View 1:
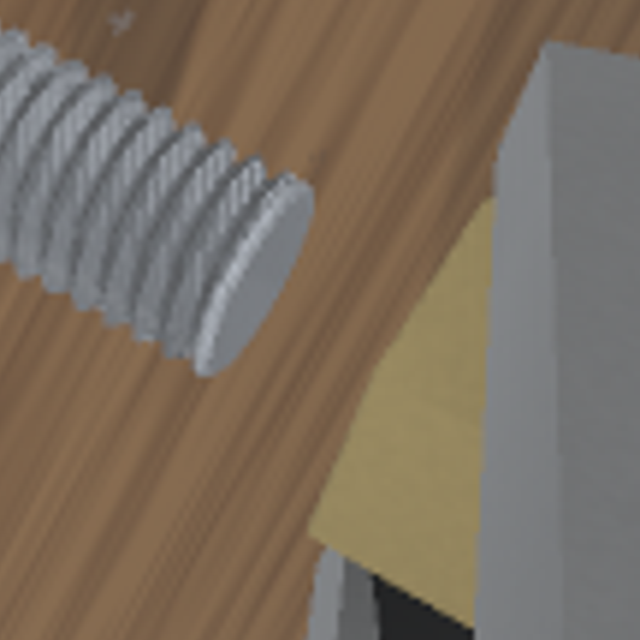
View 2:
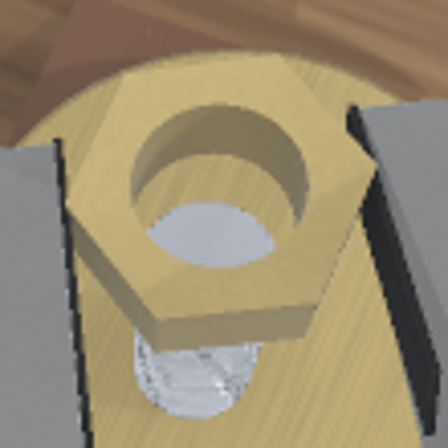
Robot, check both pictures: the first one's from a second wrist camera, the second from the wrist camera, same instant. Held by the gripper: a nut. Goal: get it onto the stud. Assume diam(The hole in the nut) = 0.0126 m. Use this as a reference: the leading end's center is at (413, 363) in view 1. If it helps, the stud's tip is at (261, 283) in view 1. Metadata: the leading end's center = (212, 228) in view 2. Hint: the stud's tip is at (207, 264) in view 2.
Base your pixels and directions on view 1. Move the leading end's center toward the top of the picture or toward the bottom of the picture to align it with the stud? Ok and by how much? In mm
0.1 mm down
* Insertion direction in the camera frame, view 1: [-0.82, -0.49, 0.30]
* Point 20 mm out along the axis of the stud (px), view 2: (219, 183)
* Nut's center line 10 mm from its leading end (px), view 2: (218, 185)
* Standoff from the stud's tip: 9.1 mm
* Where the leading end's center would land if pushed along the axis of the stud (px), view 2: (207, 263)
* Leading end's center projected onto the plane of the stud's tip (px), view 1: (262, 282)
